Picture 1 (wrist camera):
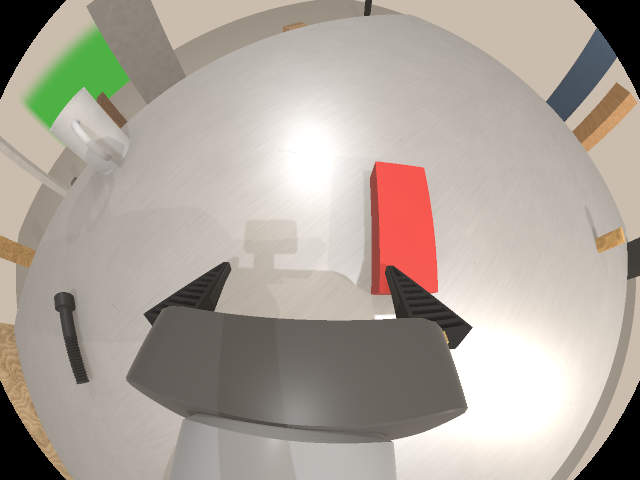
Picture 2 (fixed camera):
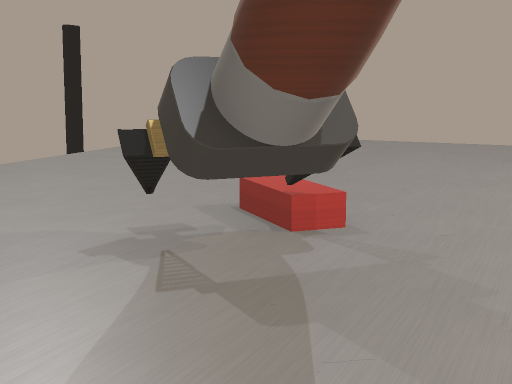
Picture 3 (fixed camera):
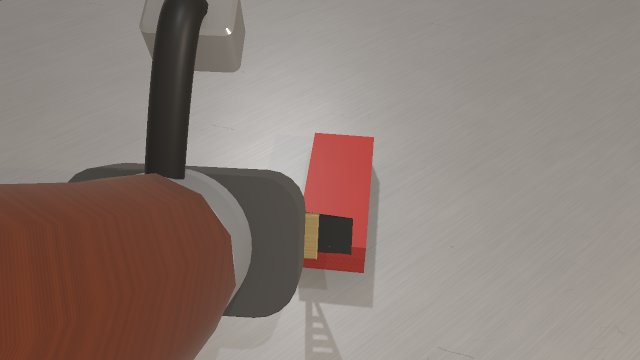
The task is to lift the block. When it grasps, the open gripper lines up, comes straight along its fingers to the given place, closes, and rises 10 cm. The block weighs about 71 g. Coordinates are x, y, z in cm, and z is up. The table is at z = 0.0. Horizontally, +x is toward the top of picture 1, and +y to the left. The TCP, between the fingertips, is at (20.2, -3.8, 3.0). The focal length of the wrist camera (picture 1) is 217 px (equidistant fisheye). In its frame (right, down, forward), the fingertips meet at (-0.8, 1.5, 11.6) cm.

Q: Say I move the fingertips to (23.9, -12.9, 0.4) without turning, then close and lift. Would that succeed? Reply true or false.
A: false

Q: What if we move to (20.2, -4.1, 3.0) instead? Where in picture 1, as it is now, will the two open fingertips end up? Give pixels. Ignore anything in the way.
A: (235, 266) and (390, 269)
